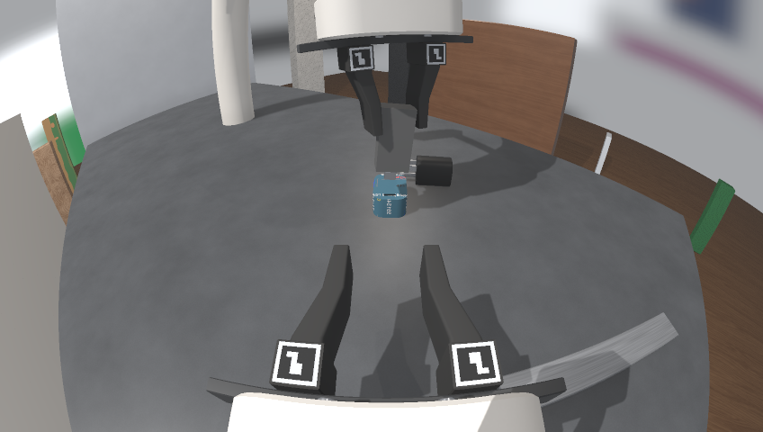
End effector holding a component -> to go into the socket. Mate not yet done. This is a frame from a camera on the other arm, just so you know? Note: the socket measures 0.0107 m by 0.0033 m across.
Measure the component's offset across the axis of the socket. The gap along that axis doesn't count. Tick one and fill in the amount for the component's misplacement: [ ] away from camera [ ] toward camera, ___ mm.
Toward camera, 6 mm
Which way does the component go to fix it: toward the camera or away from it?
Away from the camera, 6 mm.
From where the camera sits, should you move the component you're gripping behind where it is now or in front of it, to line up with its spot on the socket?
Behind
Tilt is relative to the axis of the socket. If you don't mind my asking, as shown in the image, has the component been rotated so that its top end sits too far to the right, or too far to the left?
Its top end sits 4° too far to the right.
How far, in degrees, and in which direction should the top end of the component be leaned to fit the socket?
4° to the left
